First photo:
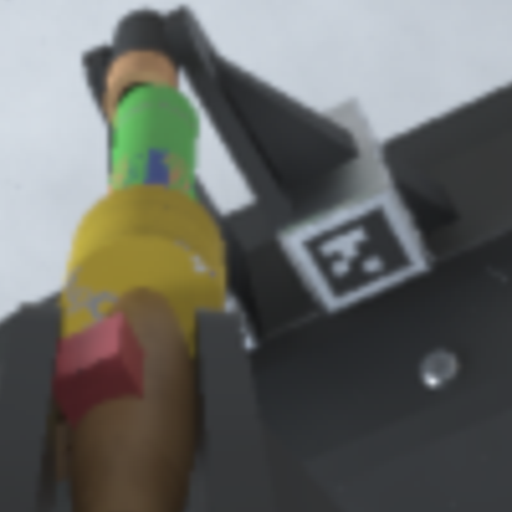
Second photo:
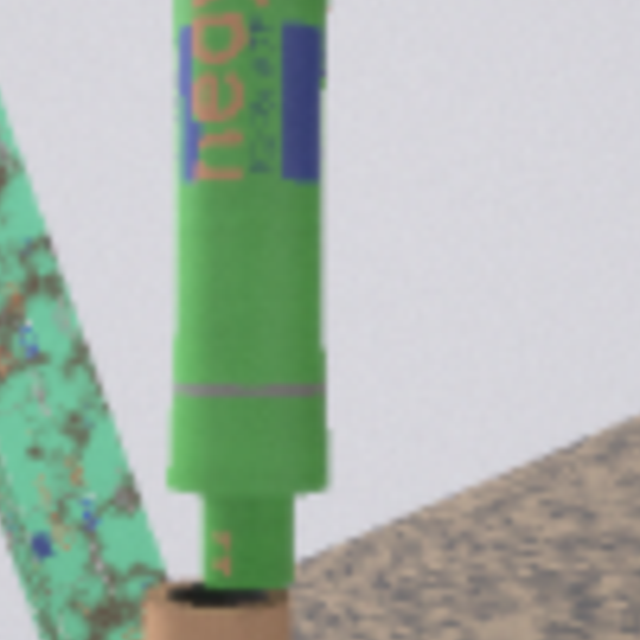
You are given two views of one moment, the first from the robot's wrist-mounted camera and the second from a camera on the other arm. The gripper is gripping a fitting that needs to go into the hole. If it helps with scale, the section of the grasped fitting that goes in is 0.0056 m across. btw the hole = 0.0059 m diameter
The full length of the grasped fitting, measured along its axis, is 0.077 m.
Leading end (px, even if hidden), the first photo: (158, 107)
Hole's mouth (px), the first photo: (142, 105)
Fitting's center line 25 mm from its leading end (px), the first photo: (151, 194)
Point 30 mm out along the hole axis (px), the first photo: (135, 226)
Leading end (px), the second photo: (248, 582)
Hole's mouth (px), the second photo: (217, 594)
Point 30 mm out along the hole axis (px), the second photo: (216, 101)
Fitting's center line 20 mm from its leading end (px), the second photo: (249, 250)
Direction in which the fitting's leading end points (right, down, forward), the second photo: [0.00, 1.00, -0.06]
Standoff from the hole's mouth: 0.9 mm
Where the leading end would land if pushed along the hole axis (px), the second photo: (248, 597)
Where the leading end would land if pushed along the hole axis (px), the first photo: (158, 104)
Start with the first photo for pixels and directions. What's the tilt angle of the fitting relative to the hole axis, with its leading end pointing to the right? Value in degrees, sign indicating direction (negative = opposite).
1
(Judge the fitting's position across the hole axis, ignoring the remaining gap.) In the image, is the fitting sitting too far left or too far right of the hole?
Right
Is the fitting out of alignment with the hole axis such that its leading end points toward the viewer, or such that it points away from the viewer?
Away
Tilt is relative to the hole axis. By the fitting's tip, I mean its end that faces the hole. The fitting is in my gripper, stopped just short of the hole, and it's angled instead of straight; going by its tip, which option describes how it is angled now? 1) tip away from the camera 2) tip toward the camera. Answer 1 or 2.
1
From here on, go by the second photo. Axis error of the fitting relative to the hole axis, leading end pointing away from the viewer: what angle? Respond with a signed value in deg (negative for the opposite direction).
-3
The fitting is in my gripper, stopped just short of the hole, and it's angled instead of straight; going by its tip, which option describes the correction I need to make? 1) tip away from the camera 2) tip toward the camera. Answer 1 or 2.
1
